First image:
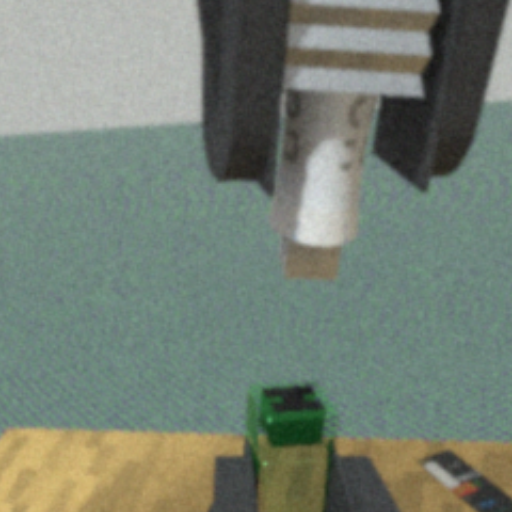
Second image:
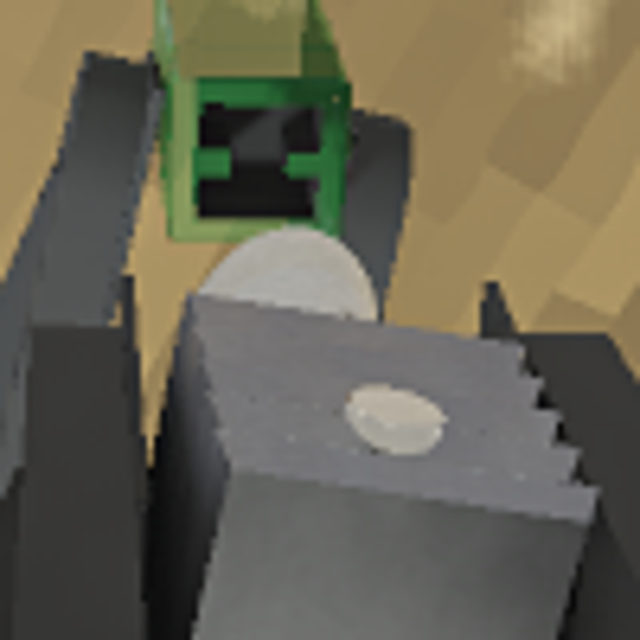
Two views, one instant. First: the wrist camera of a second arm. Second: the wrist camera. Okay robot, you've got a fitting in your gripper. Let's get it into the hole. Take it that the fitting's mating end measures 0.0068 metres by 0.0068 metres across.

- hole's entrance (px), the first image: (293, 398)
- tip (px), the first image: (306, 270)
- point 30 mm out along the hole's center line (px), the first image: (315, 189)
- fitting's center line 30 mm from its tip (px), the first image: (341, 8)
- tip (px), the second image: (263, 326)
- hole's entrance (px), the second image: (258, 163)
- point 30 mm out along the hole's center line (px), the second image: (299, 342)
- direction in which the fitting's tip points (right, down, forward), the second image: [-0.02, -0.42, 0.91]
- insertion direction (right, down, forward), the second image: [0.01, -0.42, 0.91]
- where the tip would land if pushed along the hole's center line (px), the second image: (239, 206)
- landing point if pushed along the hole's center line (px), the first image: (291, 408)
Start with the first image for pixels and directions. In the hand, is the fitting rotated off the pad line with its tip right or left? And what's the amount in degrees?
left, 2 degrees
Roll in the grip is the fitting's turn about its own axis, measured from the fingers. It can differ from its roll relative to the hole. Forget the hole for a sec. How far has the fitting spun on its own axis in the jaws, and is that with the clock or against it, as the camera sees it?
9 degrees with the clock
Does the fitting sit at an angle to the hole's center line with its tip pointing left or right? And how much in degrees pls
left, 2 degrees
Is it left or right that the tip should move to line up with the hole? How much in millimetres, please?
right, 0.1 mm
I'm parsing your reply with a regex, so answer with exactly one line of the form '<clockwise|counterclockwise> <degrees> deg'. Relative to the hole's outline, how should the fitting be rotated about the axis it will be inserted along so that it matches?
counterclockwise 9 deg
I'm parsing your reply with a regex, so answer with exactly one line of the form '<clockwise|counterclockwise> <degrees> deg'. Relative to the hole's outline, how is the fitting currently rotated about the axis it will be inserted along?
clockwise 9 deg
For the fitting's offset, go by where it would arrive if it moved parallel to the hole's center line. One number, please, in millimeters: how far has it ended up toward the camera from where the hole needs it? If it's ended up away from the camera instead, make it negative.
+3.1 mm
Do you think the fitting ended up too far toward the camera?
Yes
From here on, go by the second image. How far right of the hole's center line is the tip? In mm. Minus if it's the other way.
-1.7
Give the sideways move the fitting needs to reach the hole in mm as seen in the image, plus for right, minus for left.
+1.7 mm
